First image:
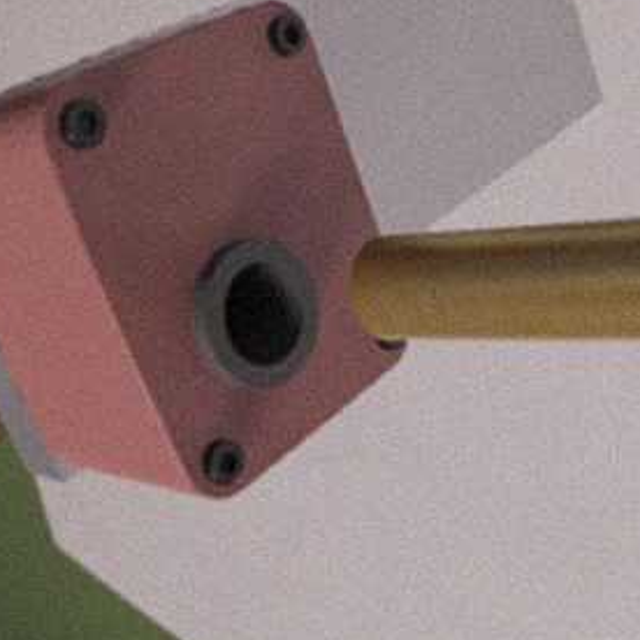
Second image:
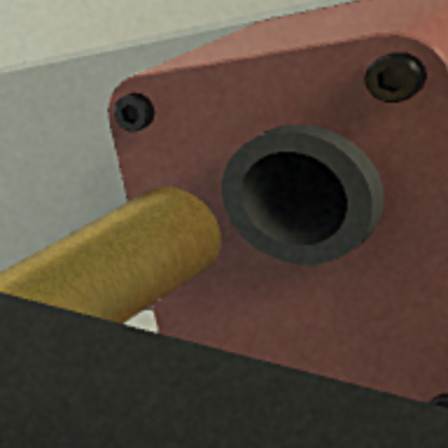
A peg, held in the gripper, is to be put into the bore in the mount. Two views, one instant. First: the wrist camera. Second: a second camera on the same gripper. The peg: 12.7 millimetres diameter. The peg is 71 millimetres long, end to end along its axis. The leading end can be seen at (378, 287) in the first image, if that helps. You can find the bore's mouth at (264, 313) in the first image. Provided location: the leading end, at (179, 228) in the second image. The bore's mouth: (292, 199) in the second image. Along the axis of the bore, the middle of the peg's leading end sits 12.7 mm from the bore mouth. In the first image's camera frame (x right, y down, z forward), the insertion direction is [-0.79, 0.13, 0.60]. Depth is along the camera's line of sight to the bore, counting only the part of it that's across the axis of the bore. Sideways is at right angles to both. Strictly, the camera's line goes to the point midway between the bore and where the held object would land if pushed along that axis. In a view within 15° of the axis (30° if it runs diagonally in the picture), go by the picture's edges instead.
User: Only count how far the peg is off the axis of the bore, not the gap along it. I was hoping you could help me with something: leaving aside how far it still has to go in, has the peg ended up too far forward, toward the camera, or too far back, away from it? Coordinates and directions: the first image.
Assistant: back
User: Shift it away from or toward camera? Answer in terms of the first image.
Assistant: Toward
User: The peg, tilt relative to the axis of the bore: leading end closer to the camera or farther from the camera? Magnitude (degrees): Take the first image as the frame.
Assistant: farther, 1 deg
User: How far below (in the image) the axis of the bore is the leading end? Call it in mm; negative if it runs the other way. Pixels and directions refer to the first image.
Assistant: -3.2
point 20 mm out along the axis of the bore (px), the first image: (379, 314)
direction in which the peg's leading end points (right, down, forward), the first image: [-0.78, 0.12, 0.61]
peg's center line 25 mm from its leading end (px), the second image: (63, 297)
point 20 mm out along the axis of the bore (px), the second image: (207, 251)
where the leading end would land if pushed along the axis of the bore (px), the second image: (231, 197)
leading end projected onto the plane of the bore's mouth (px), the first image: (308, 288)
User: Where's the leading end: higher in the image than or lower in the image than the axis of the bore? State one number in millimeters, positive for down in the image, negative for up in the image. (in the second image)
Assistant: -4.3
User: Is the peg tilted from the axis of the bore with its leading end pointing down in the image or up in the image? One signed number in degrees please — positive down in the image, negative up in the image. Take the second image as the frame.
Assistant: 0
